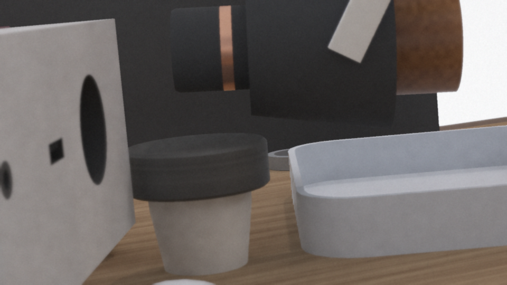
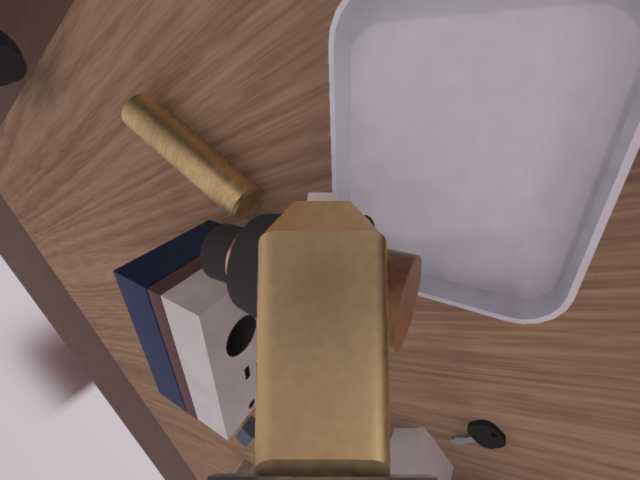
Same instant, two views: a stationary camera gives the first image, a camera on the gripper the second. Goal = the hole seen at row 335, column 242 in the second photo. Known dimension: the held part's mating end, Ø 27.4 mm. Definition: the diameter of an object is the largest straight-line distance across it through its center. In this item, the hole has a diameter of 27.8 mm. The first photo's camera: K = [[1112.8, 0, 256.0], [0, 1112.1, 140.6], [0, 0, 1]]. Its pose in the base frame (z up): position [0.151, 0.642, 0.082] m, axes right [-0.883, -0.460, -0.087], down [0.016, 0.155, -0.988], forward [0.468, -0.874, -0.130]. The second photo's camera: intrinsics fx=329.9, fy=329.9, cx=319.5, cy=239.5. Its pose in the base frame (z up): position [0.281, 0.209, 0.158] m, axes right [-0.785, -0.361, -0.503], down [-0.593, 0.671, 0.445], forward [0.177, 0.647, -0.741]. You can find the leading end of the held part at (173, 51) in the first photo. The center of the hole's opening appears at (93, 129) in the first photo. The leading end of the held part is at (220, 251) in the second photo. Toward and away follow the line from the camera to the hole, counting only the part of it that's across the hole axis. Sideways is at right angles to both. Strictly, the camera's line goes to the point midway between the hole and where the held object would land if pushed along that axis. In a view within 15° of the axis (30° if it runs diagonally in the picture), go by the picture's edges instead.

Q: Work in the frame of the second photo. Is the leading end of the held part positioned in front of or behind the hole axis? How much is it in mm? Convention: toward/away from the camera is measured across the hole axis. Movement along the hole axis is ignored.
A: 71.6 mm in front

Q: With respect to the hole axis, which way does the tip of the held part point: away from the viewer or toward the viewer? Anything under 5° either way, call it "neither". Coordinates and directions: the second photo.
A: neither

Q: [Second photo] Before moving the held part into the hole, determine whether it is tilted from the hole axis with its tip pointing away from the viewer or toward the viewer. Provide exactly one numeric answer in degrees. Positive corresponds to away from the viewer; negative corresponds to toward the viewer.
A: +2

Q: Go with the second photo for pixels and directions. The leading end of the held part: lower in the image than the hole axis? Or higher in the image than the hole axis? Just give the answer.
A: higher

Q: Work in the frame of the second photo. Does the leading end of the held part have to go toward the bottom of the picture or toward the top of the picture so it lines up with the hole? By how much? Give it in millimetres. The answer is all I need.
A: 36.1 mm down
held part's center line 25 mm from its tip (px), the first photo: (250, 47)
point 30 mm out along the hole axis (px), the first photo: (208, 120)
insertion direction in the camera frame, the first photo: [-0.99, 0.08, 0.09]
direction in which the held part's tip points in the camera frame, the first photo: [-1.00, 0.05, 0.00]
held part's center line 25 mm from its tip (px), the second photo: (262, 262)
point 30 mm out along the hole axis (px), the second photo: (279, 355)
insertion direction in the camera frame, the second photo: [-0.86, -0.28, 0.42]
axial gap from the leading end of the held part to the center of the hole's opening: 10.5 mm
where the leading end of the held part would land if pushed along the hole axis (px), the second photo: (205, 244)
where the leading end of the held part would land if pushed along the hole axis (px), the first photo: (142, 53)

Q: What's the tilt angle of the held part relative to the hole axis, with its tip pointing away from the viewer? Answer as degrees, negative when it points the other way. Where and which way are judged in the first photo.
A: -5

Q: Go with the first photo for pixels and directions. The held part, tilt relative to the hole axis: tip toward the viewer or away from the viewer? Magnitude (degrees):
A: 5° toward
